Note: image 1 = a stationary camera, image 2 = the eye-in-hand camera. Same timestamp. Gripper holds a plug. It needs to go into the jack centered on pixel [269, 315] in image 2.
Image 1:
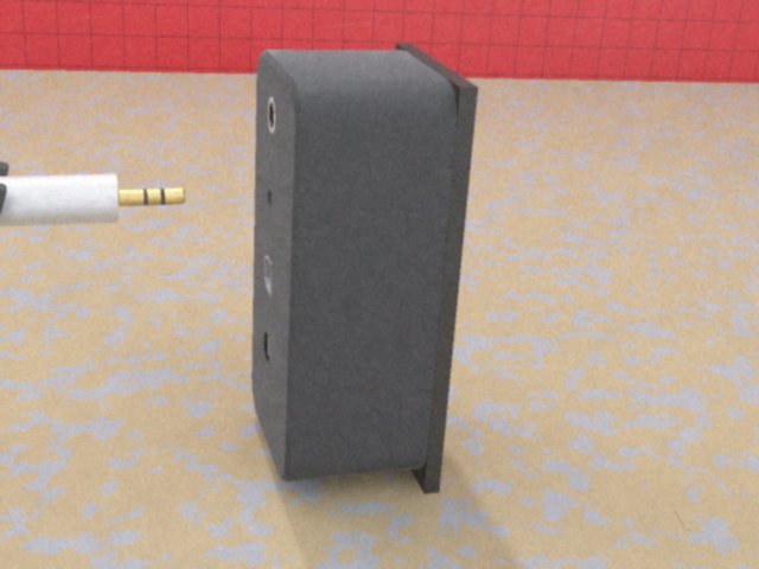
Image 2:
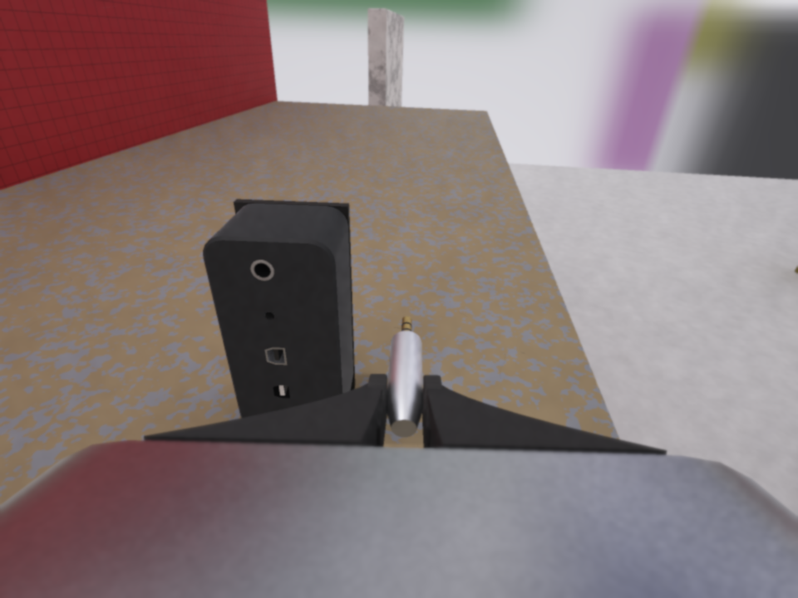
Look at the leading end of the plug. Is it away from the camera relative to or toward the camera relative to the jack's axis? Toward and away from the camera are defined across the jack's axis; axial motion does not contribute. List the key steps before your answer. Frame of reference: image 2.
Image 2: tip at (406, 319), jack at (269, 315)
Image 1: tip at (184, 196), jack at (269, 196)
Let g be the gap along the axis, d the offset away from image 2's camera, and s the offset to the right in image 2
s ≈ 51.8 mm
In image 2 it looks -19.5 mm out along the axis: 0.62 g + 0.77 d - 0.17 s = -19.5
In image 1 it looks 17.8 mm out along the axis: 0.98 g + 0.11 d - 0.15 s = 17.8
Solving: g = 30.4 mm, d = -38.4 mm
So: Toward
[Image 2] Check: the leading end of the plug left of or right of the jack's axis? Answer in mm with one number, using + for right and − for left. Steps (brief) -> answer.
Tip at (406, 319), jack at (269, 315)
Gap along the axis ≈ 30.1 mm
Pushed straight in, it lands at (407, 278)
Its miss has a component of 121.6 px right
Scale that way ≈ 2.35 px/mm
Offset = 121.6 / 2.35 = 51.7 mm
So: 51.7
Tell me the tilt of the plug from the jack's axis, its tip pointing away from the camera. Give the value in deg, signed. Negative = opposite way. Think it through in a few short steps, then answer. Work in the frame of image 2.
Tip at (406, 319)
30 mm back along its center line: (405, 376)
If it were straight, that would be at (405, 376)
The difference has a component of 0.0 px away from the camera
At about 2.65 px/mm, that's 0.0 / 2.65 = 0.0 mm
Its tail end leans asin(0.0 / 30) = 0° that way
So: 0
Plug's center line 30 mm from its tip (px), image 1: (35, 200)
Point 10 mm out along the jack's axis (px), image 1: (233, 198)
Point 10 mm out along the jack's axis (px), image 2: (262, 329)
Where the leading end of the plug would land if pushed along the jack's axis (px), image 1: (324, 191)
